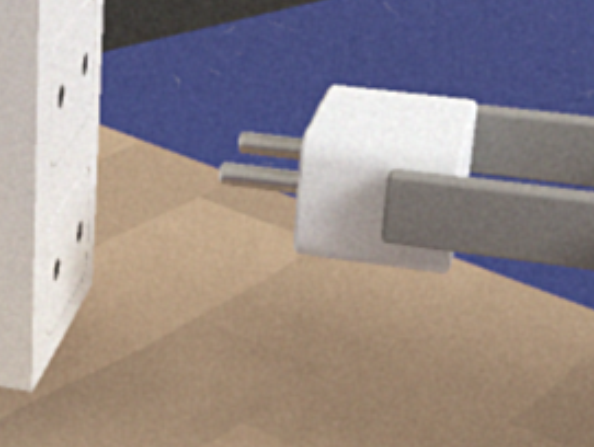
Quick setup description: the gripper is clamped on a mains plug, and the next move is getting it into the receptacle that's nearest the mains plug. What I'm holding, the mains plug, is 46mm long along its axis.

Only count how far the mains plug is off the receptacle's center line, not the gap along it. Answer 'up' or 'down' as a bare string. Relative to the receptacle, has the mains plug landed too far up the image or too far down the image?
down
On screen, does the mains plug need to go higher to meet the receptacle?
Yes
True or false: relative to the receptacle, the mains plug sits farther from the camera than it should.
True
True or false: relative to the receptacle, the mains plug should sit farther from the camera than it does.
False
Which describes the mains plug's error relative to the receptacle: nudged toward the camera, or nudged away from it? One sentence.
It's nudged away from the camera.
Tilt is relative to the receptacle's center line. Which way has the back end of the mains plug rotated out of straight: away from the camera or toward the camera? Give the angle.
Toward the camera, 2°
